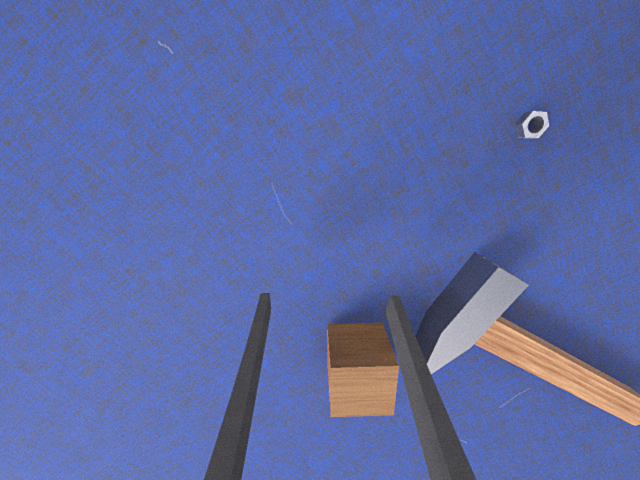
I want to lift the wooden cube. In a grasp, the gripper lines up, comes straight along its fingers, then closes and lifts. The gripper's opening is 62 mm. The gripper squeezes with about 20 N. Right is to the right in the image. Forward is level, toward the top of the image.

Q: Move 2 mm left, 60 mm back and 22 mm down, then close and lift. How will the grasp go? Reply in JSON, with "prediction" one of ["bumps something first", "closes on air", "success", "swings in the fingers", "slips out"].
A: {"prediction": "bumps something first"}

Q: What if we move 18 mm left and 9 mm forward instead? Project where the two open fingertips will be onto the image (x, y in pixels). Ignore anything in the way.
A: [234, 286] and [355, 288]

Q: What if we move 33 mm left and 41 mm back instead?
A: [217, 363] and [325, 364]

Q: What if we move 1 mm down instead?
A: [271, 299] and [387, 301]

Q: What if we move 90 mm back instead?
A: [279, 422] and [375, 422]
